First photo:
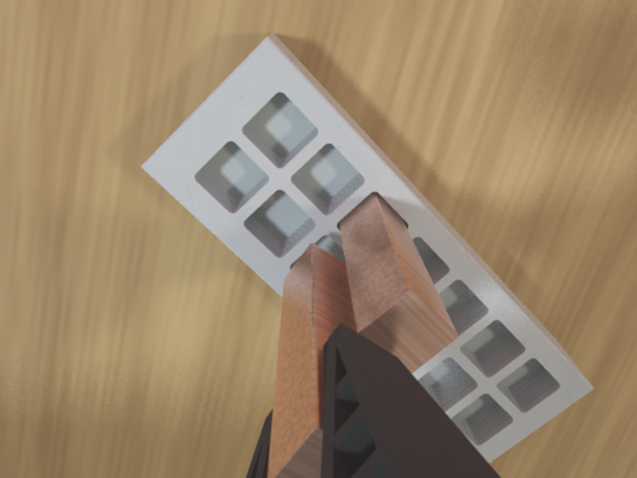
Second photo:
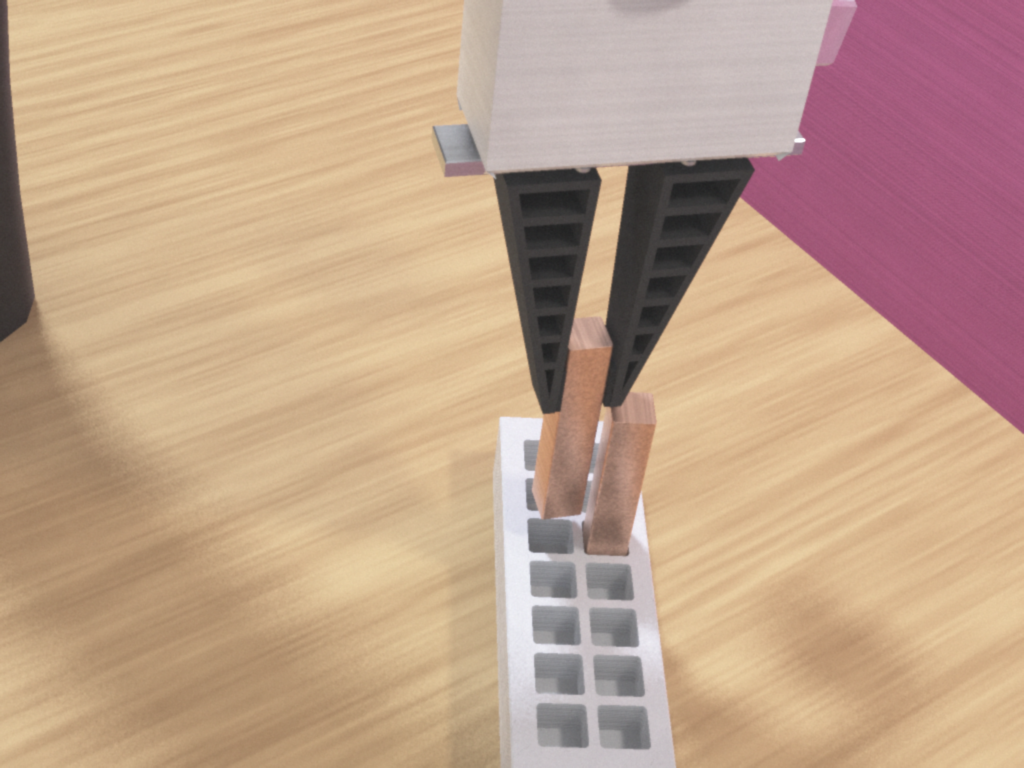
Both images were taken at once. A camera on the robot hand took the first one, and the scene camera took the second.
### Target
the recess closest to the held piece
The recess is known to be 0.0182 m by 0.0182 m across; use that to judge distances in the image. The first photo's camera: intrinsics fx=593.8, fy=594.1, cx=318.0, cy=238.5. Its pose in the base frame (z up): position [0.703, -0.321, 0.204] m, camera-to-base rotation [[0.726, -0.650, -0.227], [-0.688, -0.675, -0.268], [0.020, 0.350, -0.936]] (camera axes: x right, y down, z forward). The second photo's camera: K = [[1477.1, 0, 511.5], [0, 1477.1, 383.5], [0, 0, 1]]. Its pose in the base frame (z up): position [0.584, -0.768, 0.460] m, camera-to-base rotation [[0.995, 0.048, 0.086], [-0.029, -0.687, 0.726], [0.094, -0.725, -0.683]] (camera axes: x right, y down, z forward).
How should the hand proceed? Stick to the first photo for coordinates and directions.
Twist the held piece 12° clockwise, as seen from its back end. Shift the held piece 2.4 mm to the right and 4.2 mm away from the viewer. Then guide it straight in.
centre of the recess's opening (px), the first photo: [324, 268]
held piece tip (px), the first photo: [318, 274]
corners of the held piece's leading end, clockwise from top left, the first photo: [311, 241], [353, 268], [324, 306], [282, 281]
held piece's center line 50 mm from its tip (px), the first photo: [322, 360]
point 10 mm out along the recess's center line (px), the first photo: [325, 280]
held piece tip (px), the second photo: [556, 502]
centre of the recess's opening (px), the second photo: [550, 535]
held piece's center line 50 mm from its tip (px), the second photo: [571, 411]
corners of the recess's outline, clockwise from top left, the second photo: [526, 517], [571, 519], [574, 554], [528, 552]
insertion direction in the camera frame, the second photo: [-0.09, 0.72, 0.68]
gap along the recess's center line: 14.8 mm
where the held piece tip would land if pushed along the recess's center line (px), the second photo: [552, 526]
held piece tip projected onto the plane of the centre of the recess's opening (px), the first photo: [317, 257]
